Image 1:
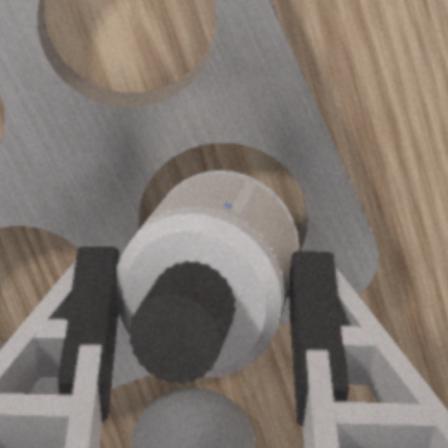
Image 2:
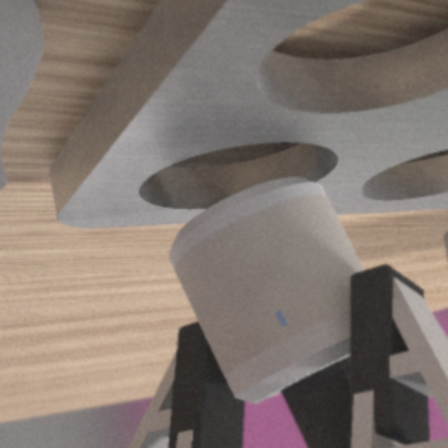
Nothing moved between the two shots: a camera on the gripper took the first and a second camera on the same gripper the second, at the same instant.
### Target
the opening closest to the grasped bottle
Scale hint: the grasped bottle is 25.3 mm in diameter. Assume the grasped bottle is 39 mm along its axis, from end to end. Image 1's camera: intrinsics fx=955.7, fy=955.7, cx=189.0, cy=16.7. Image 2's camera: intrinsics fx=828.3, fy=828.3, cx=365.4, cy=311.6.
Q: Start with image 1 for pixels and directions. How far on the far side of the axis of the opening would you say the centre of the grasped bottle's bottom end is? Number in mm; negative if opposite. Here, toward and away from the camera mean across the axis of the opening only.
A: 0.6
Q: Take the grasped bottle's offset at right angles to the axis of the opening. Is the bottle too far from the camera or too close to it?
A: Too far from the camera, by 0.6 mm.
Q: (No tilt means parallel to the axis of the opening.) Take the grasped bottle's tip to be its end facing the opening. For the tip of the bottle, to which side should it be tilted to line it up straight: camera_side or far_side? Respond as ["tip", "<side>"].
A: ["tip", "camera_side"]
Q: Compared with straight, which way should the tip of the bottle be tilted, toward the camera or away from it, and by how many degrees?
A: Toward the camera, 9°
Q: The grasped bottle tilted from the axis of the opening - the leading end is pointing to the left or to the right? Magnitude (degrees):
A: Right, 11°
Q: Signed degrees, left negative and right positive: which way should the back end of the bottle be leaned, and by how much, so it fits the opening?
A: +11°
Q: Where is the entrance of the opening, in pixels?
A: (223, 221)
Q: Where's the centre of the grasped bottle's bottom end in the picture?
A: (226, 238)
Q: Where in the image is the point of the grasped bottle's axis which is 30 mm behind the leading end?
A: (188, 311)
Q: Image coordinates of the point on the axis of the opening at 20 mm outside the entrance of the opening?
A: (224, 282)
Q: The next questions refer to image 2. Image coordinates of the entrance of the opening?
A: (240, 178)
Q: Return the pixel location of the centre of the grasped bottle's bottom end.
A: (241, 212)
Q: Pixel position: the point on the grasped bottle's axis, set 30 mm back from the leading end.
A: (328, 391)
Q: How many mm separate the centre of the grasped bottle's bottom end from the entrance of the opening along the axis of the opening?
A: 5.1 mm
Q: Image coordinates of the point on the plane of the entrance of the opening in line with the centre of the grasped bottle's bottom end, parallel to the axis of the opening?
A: (234, 179)
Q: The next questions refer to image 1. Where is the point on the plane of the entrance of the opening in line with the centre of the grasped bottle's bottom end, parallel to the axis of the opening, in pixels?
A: (226, 224)
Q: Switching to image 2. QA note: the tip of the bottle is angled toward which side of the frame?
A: Left
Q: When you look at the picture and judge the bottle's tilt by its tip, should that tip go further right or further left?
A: The tip should go further right.
